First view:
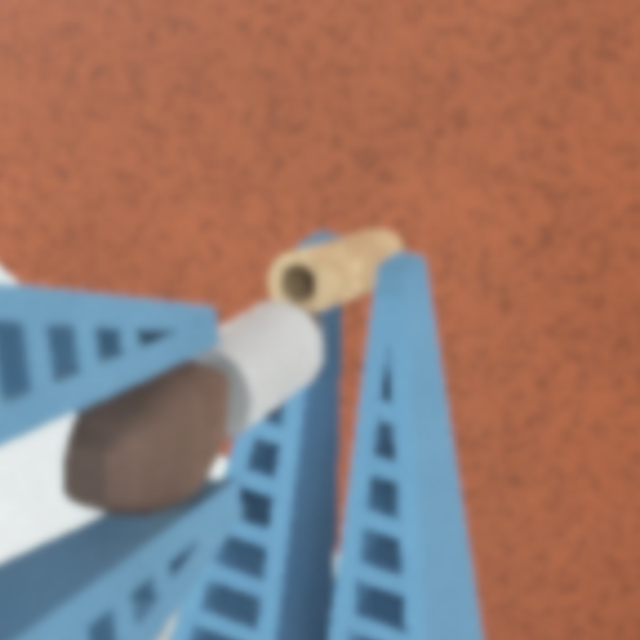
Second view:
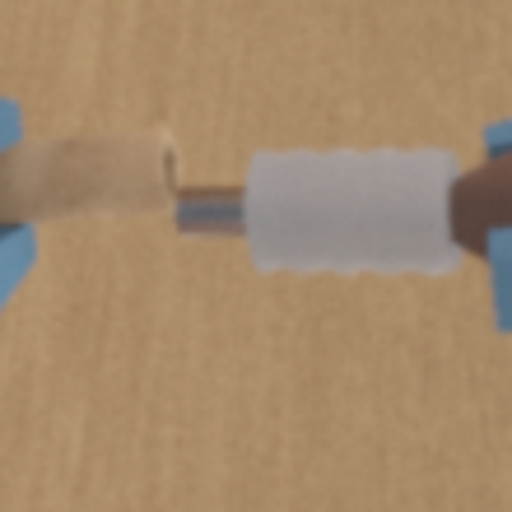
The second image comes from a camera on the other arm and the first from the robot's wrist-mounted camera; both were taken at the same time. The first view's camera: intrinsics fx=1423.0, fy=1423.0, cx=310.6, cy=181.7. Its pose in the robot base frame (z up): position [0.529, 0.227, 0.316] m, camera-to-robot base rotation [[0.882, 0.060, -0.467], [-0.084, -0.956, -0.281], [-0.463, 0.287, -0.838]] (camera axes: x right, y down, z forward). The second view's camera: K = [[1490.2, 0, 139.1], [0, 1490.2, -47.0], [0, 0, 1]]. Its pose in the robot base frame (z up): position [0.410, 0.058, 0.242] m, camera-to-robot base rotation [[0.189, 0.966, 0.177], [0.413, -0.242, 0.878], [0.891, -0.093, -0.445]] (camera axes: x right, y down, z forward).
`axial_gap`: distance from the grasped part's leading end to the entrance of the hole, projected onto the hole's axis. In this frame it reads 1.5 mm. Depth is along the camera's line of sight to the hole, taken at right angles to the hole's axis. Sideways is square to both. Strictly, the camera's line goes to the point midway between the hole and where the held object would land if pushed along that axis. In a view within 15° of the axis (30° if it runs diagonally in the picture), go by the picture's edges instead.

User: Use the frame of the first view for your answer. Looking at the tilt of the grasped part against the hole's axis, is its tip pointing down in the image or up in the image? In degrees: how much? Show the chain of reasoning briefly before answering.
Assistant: Tip at (307, 327)
30 mm back along its center line: (173, 417)
If it were straight, that would be at (165, 383)
The difference has a component of 34.5 px down in the image
At about 10.67 px/mm, that's 34.5 / 10.67 = 3.2 mm
Its tail end leans asin(3.2 / 30) = 6° that way, so its tip points up in the image
=> Up, 6°

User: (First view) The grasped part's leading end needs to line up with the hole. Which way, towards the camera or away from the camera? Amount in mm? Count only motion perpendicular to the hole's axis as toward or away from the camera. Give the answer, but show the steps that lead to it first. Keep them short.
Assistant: The first view: tip at (307, 327), hole at (297, 284)
The second view: tip at (181, 211), hole at (171, 170)
Let g be the gap along the axis, d the offset away from the first view's camera, and s the offset downward in the first view
s ≈ 4.9 mm
In the first view it looks 0.5 mm out along the axis: 0.48 g + 0.88 d - 0.03 s = 0.5
In the second view it looks 0.6 mm out along the axis: 0.97 g - 0.17 d - 0.18 s = 0.6
Solving: g = 1.5 mm, d = -0.1 mm
=> Away, 0.1 mm

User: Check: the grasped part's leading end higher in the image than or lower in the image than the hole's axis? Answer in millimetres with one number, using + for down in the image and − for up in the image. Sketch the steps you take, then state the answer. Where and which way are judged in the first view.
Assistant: Tip at (307, 327), hole at (297, 284)
Gap along the axis ≈ 1.5 mm
Pushed straight in, it lands at (313, 324)
Its miss has a component of 43.4 px down in the image
Scale that way ≈ 8.79 px/mm
Offset = 43.4 / 8.79 = 4.9 mm
=> 4.9
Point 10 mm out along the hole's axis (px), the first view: (255, 298)
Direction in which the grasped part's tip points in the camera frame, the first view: [0.42, -0.19, 0.89]
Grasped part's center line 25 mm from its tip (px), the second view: (478, 210)
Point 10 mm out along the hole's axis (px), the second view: (282, 162)
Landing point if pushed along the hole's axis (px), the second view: (164, 212)

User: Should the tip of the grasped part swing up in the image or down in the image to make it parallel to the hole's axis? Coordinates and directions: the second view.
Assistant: Down

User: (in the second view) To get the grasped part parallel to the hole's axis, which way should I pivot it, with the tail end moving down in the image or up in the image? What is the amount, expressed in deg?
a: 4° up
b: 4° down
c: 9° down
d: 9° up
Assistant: a
